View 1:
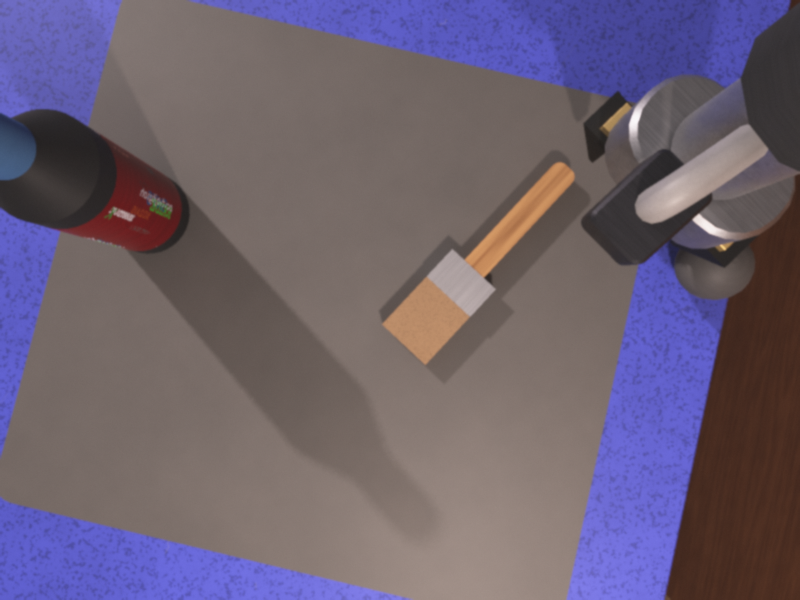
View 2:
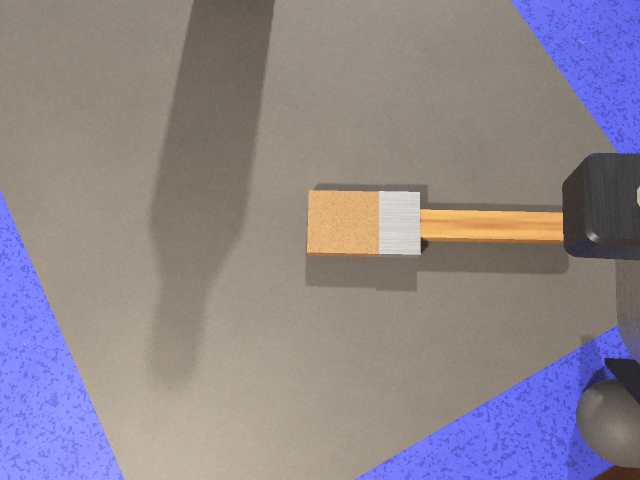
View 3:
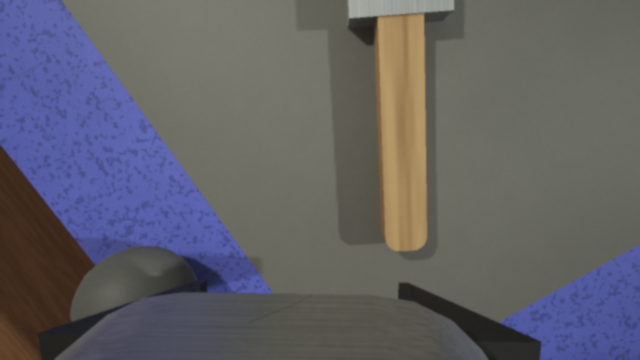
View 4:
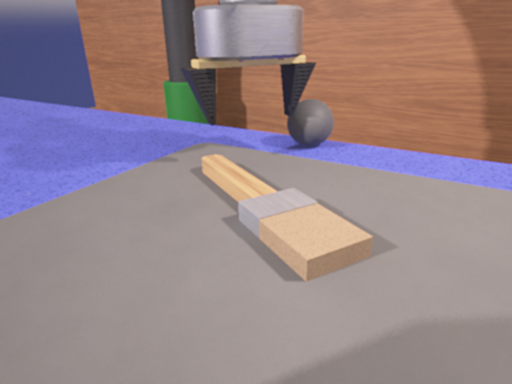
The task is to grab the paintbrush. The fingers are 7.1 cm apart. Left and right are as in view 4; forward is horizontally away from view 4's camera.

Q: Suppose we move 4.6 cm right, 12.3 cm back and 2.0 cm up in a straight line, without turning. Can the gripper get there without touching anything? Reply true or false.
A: true
